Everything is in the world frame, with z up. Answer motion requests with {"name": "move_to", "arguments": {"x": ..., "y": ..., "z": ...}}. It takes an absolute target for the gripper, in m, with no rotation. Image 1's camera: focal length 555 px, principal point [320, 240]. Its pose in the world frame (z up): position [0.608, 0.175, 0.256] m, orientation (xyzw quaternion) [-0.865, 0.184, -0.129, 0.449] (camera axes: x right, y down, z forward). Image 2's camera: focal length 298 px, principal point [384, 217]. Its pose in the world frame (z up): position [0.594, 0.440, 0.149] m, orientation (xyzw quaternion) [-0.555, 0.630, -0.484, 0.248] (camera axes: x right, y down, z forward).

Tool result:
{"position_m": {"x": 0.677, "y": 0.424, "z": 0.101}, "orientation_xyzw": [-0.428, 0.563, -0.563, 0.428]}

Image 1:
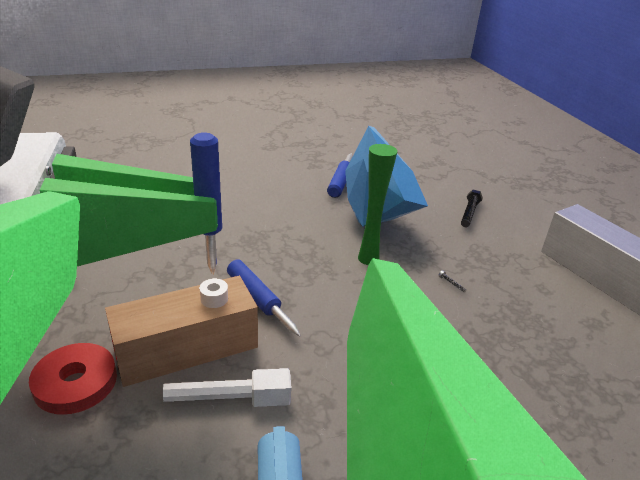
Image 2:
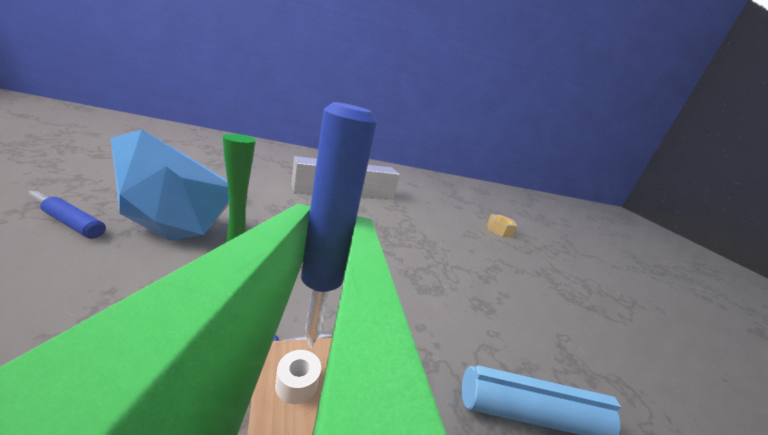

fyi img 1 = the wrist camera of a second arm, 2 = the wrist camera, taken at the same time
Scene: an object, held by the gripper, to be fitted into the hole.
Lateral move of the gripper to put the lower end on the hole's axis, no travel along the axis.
{"name": "move_to", "arguments": {"x": 0.678, "y": 0.427, "z": 0.101}}

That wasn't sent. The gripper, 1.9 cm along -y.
{"name": "move_to", "arguments": {"x": 0.677, "y": 0.405, "z": 0.101}}
